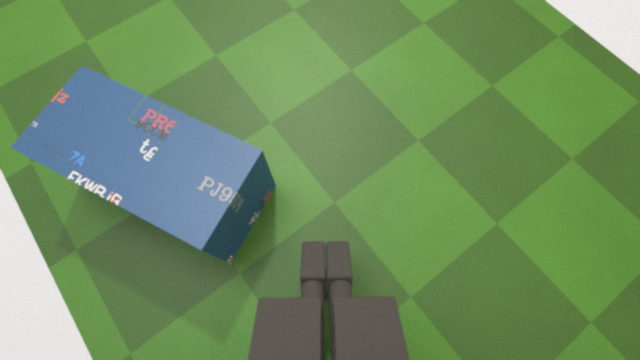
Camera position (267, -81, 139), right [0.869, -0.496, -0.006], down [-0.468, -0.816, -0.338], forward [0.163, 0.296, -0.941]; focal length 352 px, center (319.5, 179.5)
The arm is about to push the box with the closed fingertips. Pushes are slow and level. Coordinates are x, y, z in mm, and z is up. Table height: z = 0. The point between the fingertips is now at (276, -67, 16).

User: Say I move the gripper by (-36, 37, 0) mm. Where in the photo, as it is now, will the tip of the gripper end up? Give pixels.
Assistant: (186, 214)

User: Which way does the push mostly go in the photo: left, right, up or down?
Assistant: left

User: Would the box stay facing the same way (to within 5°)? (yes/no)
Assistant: no
